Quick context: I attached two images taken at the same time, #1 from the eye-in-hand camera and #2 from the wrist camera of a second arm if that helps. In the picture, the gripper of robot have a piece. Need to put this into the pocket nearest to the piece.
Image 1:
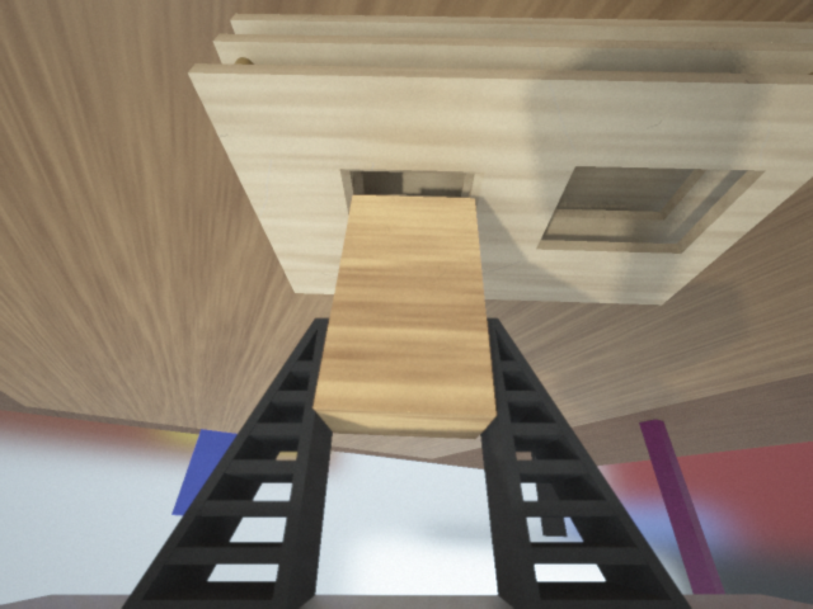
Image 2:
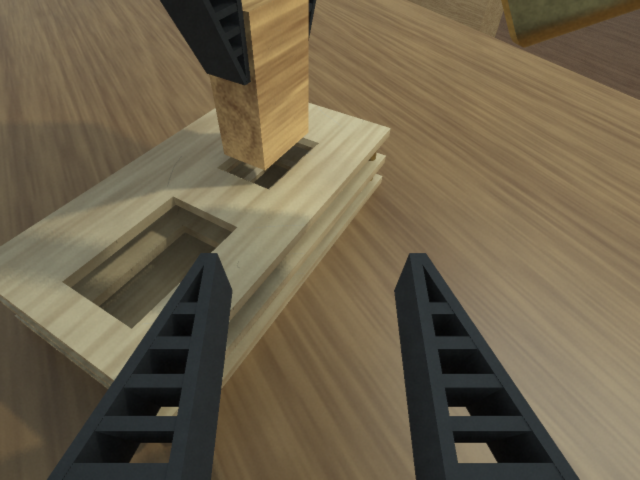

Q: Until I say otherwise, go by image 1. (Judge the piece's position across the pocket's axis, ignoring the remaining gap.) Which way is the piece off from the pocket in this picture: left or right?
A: right
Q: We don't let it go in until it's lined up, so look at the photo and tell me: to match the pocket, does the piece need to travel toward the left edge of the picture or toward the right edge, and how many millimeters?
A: Toward the left edge, 1 mm
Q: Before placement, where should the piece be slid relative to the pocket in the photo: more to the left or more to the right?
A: It should be slid more to the left.
